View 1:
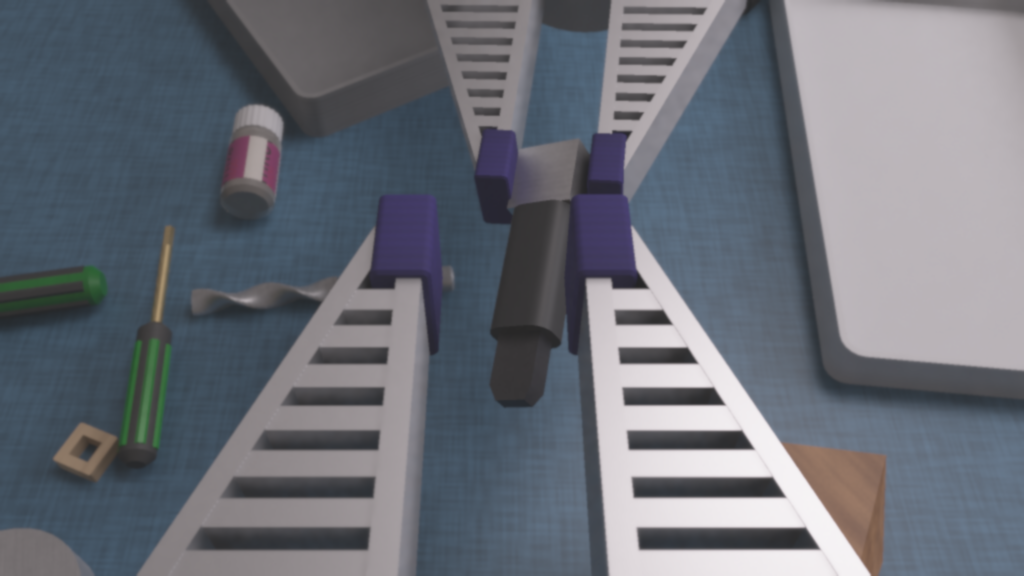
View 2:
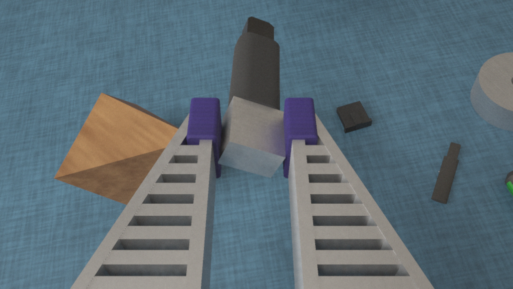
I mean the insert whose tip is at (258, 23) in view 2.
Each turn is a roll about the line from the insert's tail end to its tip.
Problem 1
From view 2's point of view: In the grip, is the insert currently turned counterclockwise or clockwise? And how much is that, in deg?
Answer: 22° clockwise
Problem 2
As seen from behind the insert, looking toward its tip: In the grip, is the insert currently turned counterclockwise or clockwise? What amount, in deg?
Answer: 22° clockwise
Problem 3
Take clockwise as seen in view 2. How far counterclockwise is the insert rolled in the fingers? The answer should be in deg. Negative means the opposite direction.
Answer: -22
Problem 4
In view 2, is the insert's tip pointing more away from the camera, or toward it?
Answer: Away
